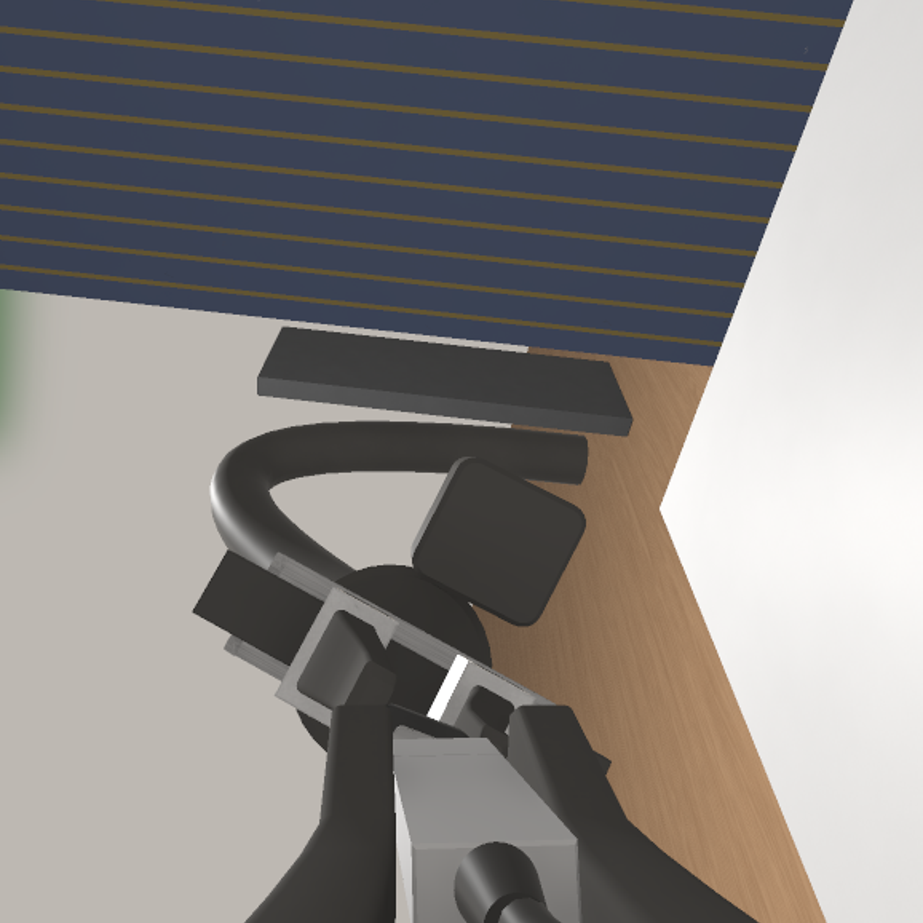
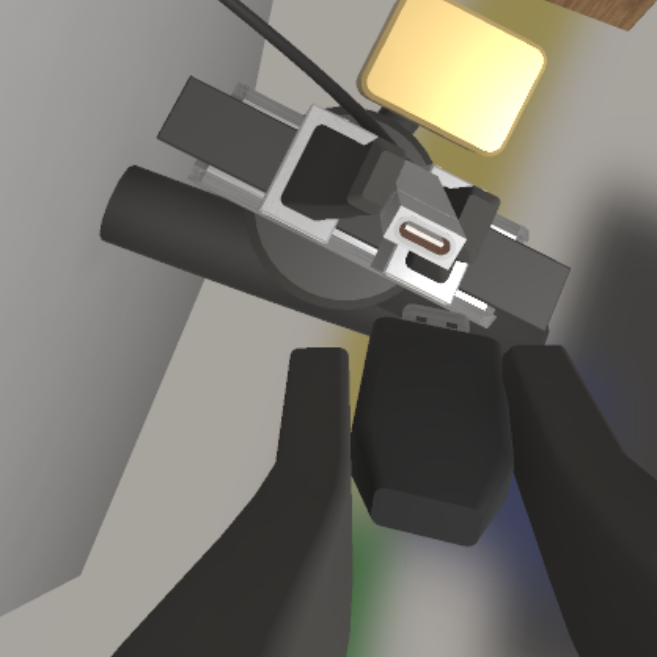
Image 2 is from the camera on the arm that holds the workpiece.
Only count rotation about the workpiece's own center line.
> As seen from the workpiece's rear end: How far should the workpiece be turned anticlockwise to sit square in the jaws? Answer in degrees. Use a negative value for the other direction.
8.3

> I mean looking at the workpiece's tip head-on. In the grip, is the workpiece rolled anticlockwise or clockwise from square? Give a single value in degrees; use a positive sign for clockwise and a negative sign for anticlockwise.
-8.3

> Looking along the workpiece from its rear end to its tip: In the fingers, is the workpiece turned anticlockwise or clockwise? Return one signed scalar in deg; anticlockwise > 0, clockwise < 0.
-8.3

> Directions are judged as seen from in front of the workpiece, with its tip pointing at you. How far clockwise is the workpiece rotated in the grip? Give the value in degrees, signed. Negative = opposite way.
-8.3
